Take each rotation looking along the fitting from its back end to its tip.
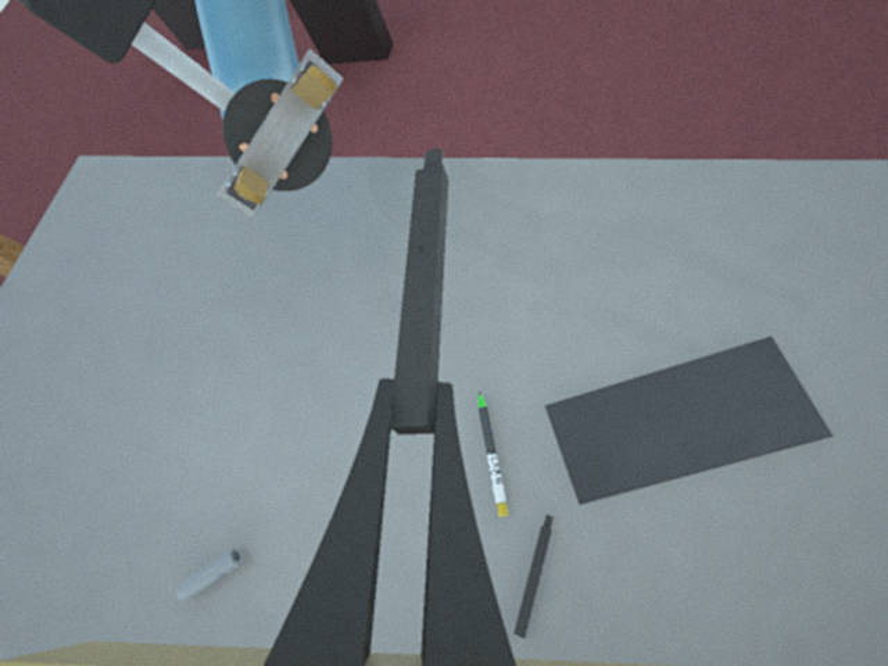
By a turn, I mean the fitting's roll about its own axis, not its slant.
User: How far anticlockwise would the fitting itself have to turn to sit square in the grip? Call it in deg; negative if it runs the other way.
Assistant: -21
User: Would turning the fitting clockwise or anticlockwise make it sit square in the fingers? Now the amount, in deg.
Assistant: Clockwise, 21 degrees
